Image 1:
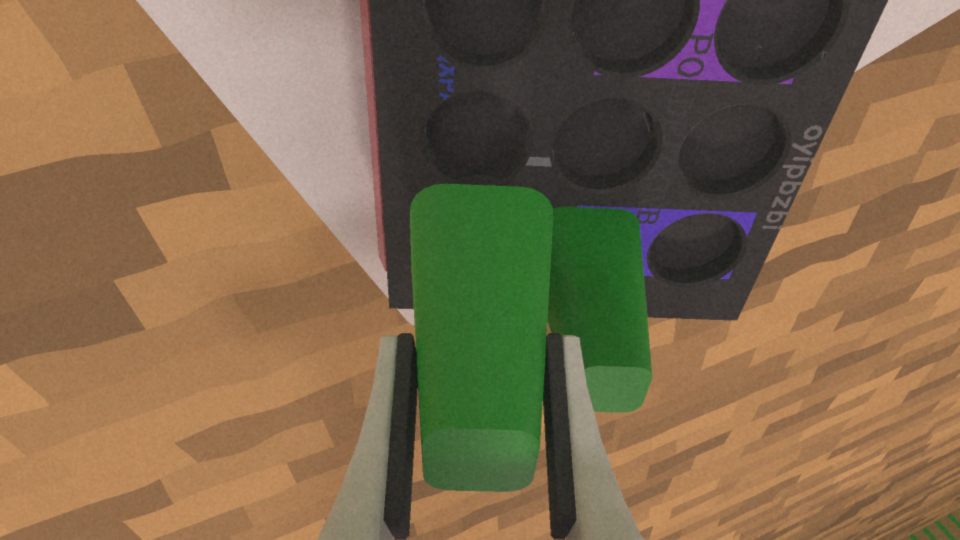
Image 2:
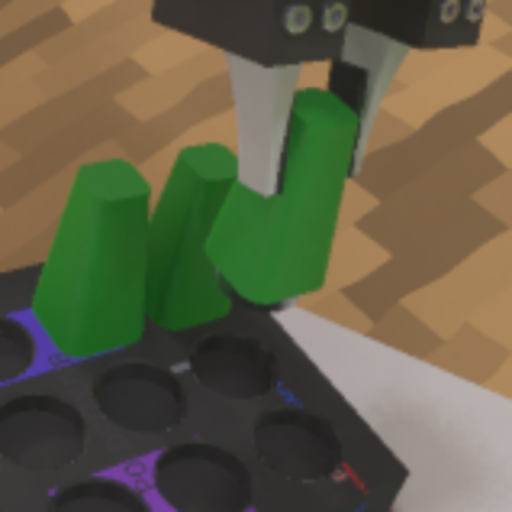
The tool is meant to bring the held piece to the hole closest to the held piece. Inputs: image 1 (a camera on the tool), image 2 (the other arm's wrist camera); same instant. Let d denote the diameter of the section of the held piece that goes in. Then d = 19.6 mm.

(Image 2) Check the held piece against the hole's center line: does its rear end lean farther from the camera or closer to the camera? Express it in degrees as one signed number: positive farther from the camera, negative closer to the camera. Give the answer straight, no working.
0
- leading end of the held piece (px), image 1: [479, 220]
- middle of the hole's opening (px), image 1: [476, 142]
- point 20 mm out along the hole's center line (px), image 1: [476, 202]
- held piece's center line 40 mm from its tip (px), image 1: [479, 420]
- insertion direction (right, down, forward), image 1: [0.00, -0.67, 0.74]
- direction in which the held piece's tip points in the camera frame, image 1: [0.00, -0.67, 0.74]
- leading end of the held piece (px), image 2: [257, 284]
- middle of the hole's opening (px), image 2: [234, 363]
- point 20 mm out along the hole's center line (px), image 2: [255, 300]
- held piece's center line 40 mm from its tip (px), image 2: [310, 131]
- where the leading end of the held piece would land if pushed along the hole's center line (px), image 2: [231, 363]
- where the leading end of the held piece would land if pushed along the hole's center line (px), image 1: [479, 143]
